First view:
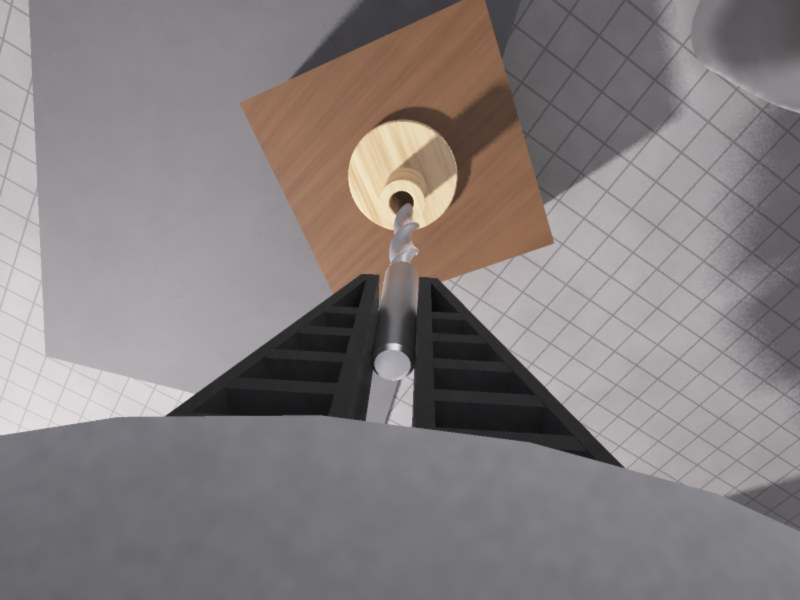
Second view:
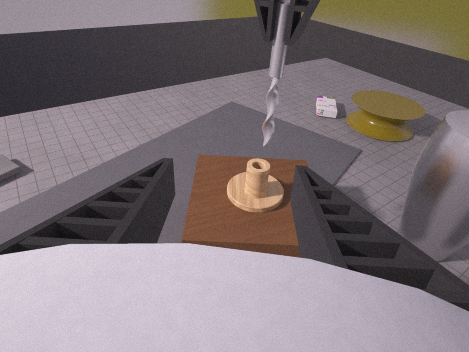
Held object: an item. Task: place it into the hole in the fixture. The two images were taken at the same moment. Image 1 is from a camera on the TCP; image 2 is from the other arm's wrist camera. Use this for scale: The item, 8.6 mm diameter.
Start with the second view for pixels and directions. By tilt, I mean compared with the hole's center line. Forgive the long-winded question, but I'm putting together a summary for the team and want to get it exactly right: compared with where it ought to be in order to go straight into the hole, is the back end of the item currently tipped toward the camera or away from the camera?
Toward
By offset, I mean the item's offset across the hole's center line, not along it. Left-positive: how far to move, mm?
3 mm
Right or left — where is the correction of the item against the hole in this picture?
Left
